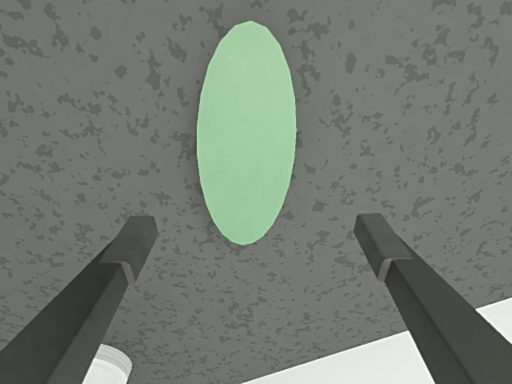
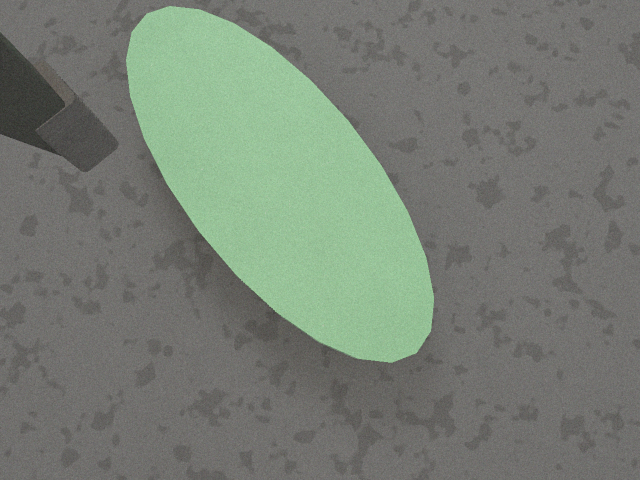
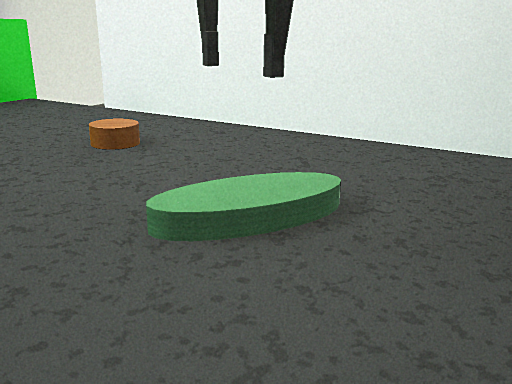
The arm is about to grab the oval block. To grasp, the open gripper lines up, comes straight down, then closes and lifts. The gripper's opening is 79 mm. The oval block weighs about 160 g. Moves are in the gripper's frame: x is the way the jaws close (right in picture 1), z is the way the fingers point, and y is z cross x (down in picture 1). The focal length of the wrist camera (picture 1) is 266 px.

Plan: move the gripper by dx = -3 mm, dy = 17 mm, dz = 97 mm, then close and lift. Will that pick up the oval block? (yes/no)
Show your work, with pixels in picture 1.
Open fingertips: (197, 163) and (303, 162)
Their height above the table: 12 mm
Way in: clear.
The fingers overlap it by 9 mm from their tips.
Width at the pads: 67 mm
Once gripped, the pads press on it head-on.
Weight: about 160 g
Center of mass: (246, 151), 9 mm horizontally from the middle of where it's gripped
The pads can hold that.
Answer: yes
